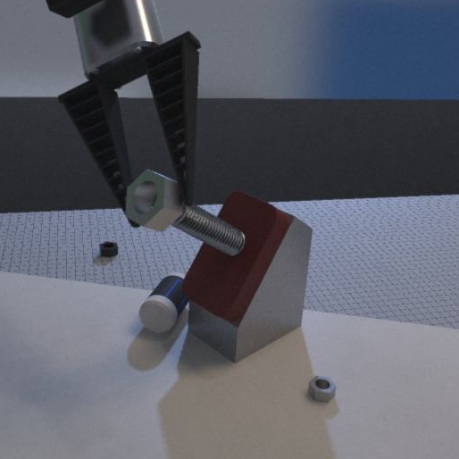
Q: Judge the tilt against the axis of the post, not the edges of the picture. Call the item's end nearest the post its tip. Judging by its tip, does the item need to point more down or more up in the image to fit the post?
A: down

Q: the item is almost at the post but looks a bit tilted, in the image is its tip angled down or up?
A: its tip is angled up.
